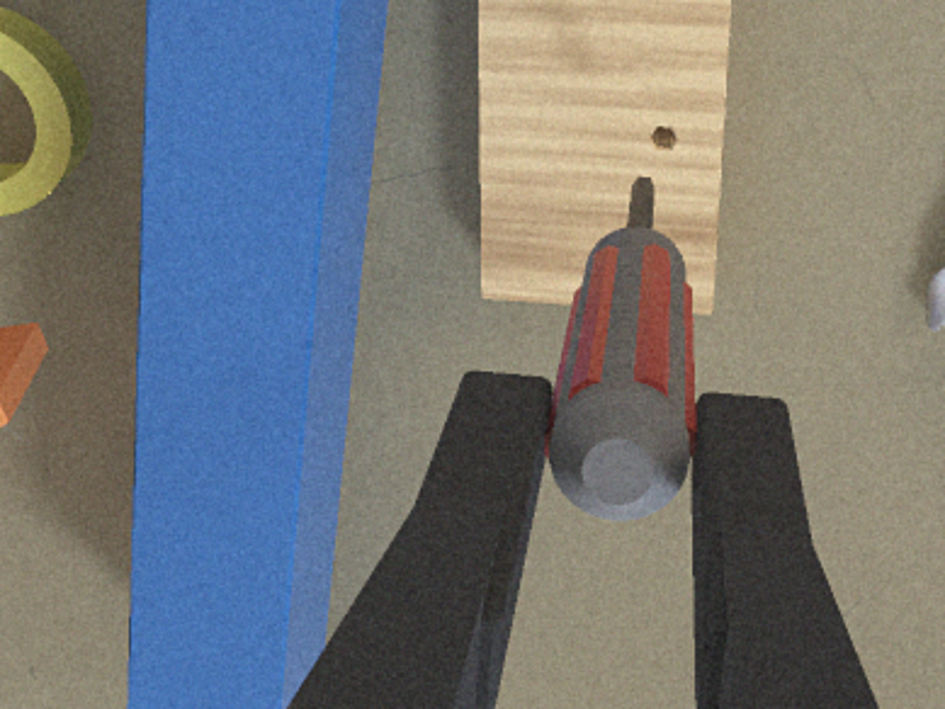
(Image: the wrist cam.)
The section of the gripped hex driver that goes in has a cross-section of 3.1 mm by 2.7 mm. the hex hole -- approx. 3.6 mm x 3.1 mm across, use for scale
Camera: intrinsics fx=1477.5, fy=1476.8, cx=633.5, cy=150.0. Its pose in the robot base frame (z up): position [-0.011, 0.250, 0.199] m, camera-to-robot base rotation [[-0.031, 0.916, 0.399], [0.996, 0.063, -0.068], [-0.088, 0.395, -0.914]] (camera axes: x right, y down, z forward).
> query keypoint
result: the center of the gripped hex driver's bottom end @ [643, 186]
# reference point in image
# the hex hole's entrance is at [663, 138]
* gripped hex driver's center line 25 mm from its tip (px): [638, 239]
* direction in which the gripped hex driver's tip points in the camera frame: [0.03, -0.23, 0.97]
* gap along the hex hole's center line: 11 mm
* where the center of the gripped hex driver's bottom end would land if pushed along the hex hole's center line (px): [649, 154]
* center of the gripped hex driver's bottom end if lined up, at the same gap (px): [657, 169]
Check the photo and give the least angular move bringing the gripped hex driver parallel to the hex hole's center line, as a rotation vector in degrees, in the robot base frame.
[3, 10, 0]
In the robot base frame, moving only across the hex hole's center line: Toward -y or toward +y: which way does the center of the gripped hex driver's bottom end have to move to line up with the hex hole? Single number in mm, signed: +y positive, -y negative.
2
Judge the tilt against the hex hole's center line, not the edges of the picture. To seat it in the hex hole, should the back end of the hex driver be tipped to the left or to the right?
left
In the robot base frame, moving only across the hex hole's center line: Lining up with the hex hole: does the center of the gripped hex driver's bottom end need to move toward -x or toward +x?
-x
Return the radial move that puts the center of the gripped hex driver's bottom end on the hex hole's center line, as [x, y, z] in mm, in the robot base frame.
[-2.6, 1.8, 0.0]
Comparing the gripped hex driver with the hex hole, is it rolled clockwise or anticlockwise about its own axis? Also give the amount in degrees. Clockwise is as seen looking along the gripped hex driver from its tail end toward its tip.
Can't tell exactly from this view: probably between 13° clockwise and 15° anticlockwise. A closer look or another angle would help.
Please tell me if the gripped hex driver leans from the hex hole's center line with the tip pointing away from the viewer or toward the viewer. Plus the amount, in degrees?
11° away
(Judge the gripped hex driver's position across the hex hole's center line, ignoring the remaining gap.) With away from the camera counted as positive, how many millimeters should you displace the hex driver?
-3 mm
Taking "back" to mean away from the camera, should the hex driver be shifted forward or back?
forward
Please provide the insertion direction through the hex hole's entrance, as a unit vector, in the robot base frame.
[0.00, 0.00, -1.00]
